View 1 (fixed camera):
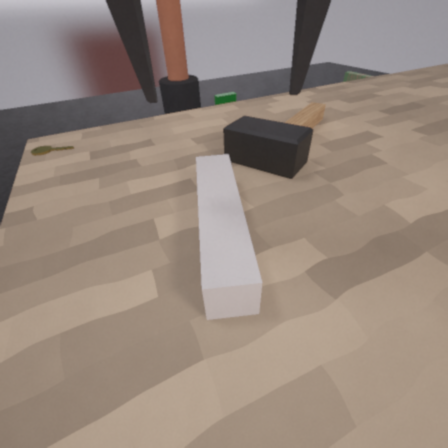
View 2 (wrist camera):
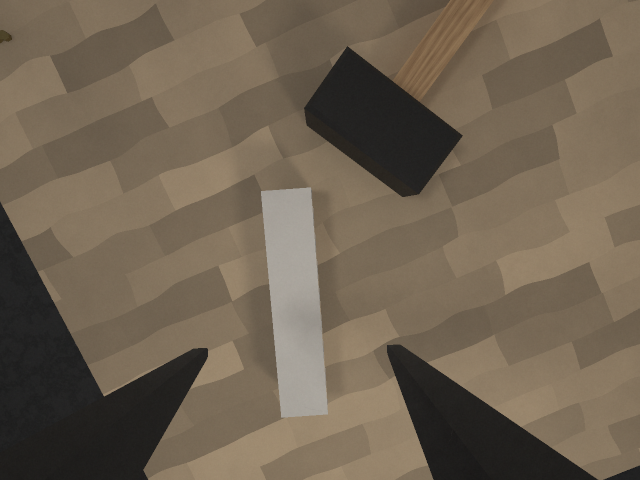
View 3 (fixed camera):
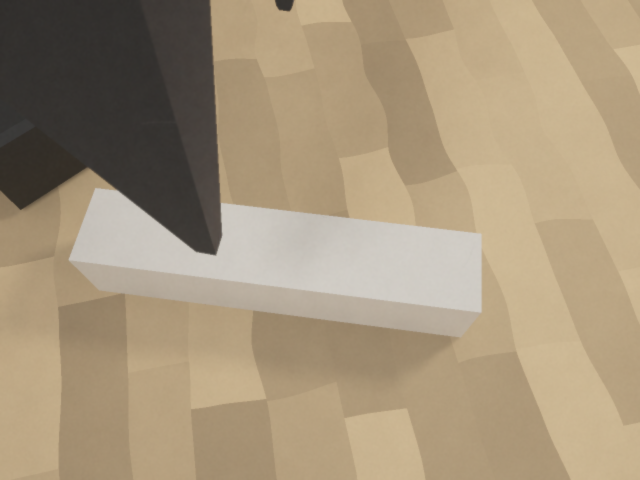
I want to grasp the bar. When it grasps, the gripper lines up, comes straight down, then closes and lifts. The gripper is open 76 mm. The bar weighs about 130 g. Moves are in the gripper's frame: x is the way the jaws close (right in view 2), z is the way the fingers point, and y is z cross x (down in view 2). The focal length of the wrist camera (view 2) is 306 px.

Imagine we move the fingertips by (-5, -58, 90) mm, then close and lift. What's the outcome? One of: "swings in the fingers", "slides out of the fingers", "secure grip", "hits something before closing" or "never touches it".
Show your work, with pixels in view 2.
Open fingertips: (243, 214) and (352, 212)
Their height above the table: 11 mm
Way in: clear.
The fingers overlap it by 20 mm from their tips.
Width at the pads: 31 mm
Once gripped, the pads press on it head-on.
Weight: about 130 g
Center of mass: (297, 299), 60 mm horizontally from the middle of where it's gripped
The pads can hold that.
Answer: secure grip

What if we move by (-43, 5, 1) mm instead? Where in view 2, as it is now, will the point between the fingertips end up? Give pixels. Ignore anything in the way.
(197, 363)

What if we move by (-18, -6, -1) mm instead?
(254, 337)
